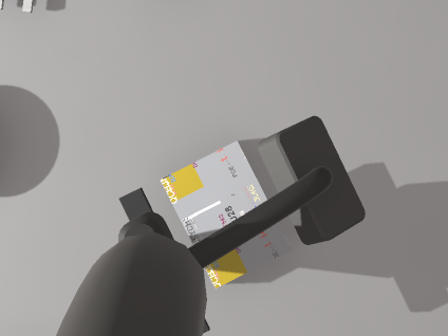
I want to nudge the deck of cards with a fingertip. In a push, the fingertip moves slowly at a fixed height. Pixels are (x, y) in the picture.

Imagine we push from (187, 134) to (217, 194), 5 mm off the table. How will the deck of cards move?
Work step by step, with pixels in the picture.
In the picture, it goes mostly down.
The center of mass is at (226, 213).
The push's line passes through the center of mass.
Pushing down, through the center of mass, slides it with almost no turn.
Answer: It slides along with almost no turn.
